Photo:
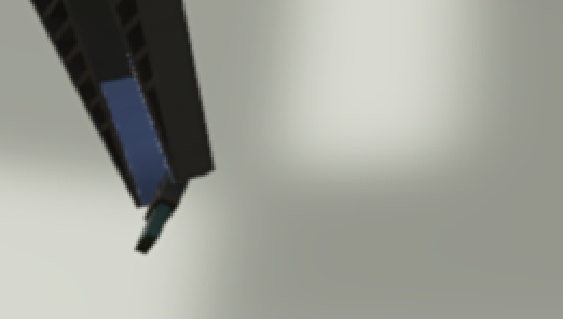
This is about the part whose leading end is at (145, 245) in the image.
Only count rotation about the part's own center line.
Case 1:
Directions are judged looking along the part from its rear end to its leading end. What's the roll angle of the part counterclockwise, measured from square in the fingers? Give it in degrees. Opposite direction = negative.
-14
